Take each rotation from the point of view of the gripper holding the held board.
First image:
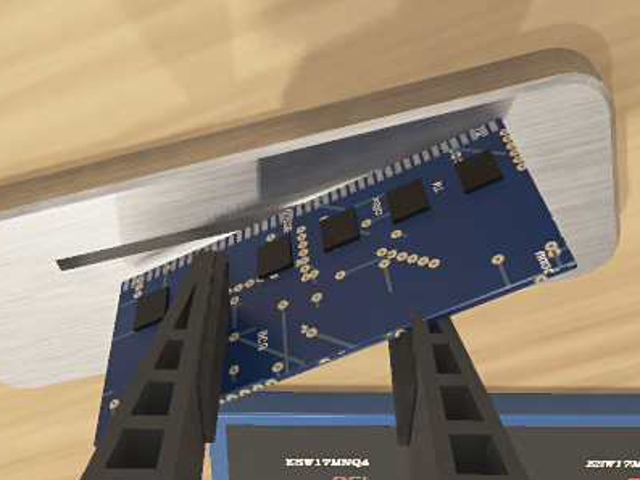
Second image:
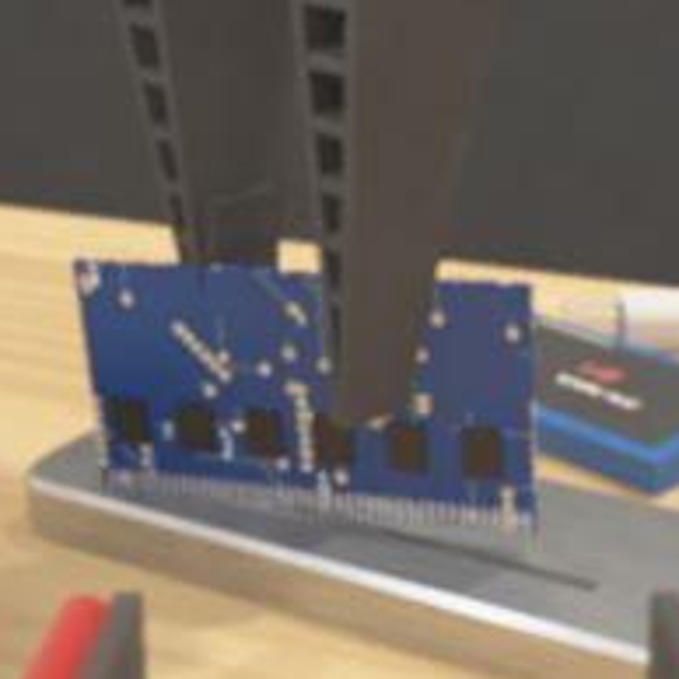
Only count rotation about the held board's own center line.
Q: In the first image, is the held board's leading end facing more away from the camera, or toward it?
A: Away
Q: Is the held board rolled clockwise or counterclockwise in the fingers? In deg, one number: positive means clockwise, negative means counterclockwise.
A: -26.0
